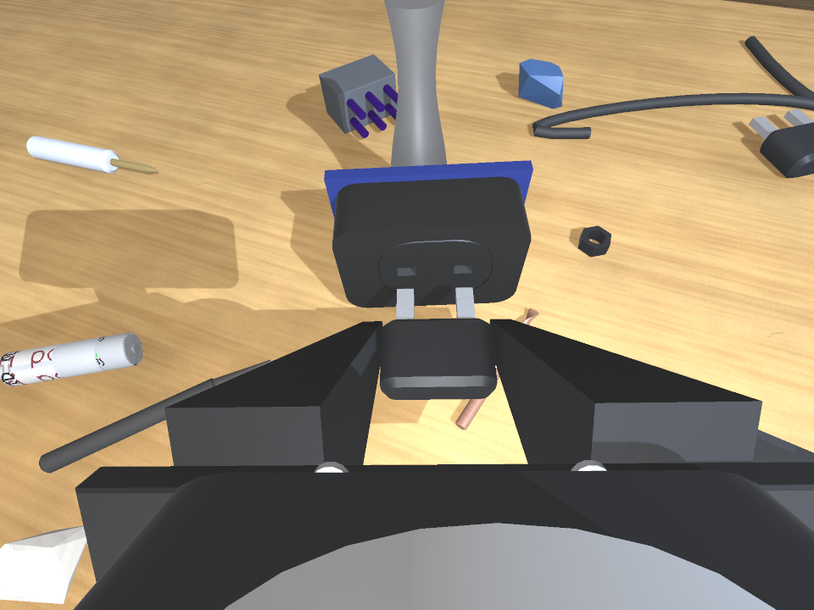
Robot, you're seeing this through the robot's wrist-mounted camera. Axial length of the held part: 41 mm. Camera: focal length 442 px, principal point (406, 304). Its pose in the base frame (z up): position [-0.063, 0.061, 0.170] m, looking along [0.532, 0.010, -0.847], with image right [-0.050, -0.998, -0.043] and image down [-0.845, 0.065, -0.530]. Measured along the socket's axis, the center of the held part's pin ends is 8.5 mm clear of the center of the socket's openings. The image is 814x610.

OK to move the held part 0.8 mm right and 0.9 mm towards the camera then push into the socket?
Yes. It's already straight, so go ahead.
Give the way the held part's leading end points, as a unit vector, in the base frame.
[1.00, -0.05, -0.03]
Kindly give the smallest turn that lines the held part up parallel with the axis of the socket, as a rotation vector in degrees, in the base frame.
[0, -2, 1]
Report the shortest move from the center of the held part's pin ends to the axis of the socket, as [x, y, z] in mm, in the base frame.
[0.0, -0.7, 1.0]
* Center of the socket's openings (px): (435, 270)
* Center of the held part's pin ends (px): (434, 290)
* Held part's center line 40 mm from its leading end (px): (438, 389)
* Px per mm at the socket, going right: 2.6
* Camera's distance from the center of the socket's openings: 17.2 cm
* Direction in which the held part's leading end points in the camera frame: [0.00, -0.83, 0.56]
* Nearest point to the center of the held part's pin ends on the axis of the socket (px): (436, 288)
